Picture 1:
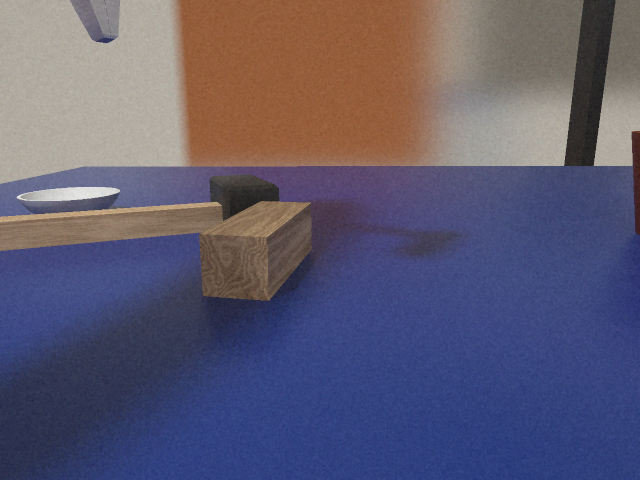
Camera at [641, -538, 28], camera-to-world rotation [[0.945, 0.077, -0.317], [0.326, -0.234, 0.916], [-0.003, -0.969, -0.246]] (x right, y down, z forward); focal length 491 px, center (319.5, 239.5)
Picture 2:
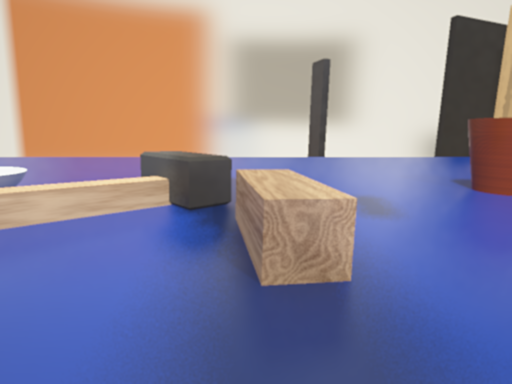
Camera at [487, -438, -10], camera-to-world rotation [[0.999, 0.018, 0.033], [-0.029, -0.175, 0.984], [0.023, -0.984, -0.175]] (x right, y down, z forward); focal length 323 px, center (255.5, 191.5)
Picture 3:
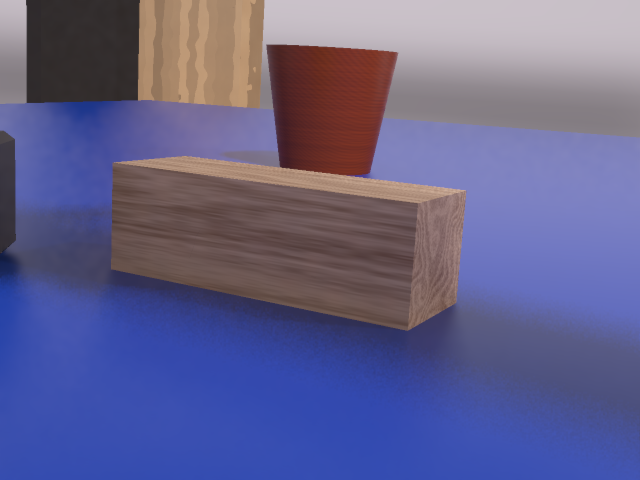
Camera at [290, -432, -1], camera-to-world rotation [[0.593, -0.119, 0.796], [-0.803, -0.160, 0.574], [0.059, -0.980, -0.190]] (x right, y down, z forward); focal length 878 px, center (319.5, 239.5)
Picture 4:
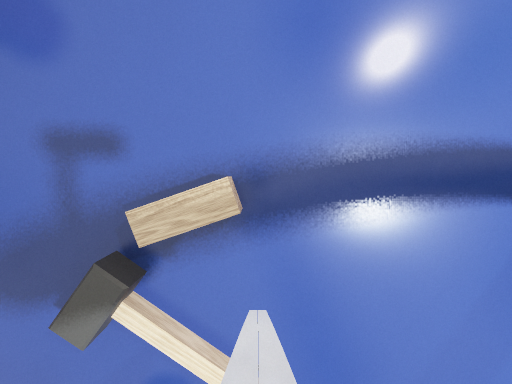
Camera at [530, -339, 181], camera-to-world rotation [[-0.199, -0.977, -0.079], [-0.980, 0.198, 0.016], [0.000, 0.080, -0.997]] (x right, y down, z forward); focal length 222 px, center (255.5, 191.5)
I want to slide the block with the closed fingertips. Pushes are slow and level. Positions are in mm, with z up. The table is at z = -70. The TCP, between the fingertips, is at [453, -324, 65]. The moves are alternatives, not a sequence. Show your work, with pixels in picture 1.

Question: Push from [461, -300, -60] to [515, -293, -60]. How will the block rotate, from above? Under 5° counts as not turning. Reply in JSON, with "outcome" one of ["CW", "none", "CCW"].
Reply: Center of mass: [264, 243]
Path: [168, 266] to [254, 271]
Looking along the push, its line passes 33 mm right of the center of mass.
Pushing on the right turns it counterclockwise.
Answer: {"outcome": "CCW"}

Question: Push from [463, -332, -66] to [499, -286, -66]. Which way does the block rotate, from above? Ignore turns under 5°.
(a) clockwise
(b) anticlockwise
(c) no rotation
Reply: Center of mass: [264, 243]
Path: [136, 292] to [236, 273]
Looking along the push, its line passes 10 mm right of the center of mass.
Pushing on the right turns it counterclockwise.
Answer: b

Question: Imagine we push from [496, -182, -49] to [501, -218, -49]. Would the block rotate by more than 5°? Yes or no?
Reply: Center of mass: [264, 243]
Path: [294, 215] to [282, 225]
The line of the push goes through the center of mass.
That leaves almost no lever to turn it.
Answer: No

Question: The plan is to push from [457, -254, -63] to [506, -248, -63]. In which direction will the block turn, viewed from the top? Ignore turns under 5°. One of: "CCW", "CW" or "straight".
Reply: Center of mass: [264, 243]
Path: [203, 250] to [272, 253]
Looking along the push, its line passes 13 mm left of the center of mass.
Pushing on the left turns it clockwise.
Answer: CW

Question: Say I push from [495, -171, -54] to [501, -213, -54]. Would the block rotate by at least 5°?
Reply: Center of mass: [264, 243]
Path: [298, 218] to [284, 229]
The line of the push goes through the center of mass.
That leaves almost no lever to turn it.
Answer: No.
